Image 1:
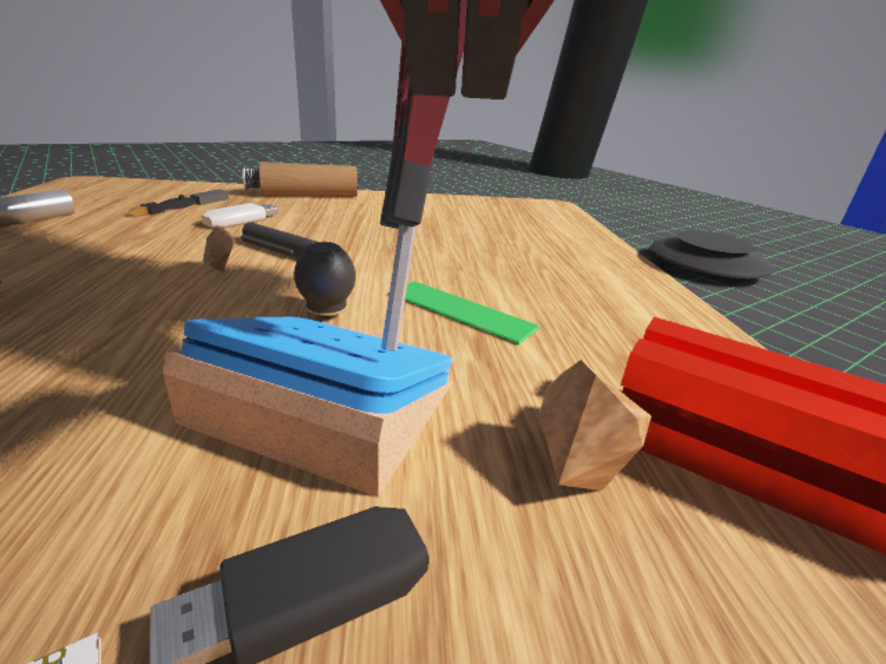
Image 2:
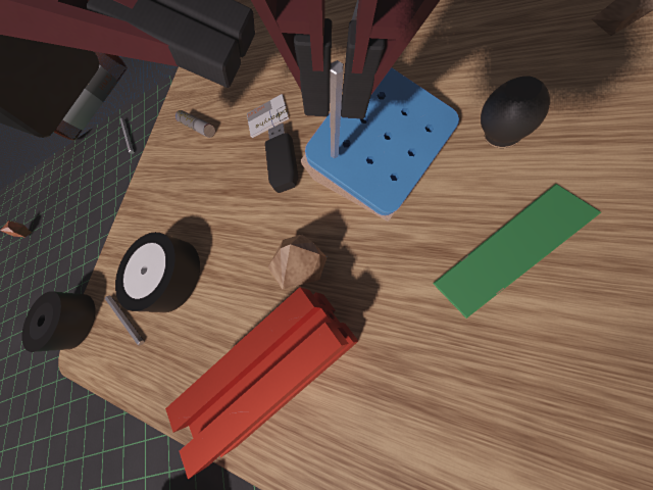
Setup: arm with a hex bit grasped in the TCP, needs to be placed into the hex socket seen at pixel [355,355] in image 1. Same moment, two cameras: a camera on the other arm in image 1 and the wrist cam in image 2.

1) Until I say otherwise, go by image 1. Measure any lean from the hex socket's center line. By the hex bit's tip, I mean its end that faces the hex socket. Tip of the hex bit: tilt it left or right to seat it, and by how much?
Left by 3°
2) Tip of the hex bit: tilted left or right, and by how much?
Right by 3°
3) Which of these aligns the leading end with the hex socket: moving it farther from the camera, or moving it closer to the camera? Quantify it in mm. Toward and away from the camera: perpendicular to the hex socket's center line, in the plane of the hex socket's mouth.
Farther, 5 mm
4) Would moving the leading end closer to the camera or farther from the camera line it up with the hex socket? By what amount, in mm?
Farther, 5 mm
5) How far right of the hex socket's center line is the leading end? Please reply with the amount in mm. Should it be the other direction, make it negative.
9
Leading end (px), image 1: x=389, y=349
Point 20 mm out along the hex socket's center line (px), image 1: x=369, y=284
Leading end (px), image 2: x=334, y=154
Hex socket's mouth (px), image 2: x=346, y=143
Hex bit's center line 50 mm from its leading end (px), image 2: x=336, y=80
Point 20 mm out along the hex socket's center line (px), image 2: x=349, y=123
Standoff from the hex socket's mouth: 4 mm
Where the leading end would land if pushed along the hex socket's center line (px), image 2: x=334, y=157
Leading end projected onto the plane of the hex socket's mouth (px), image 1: x=386, y=364
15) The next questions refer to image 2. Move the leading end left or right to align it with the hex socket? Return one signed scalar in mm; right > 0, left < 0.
6
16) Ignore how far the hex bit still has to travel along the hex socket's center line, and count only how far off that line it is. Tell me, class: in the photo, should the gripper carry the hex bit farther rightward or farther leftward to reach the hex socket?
It should carry it farther rightward.
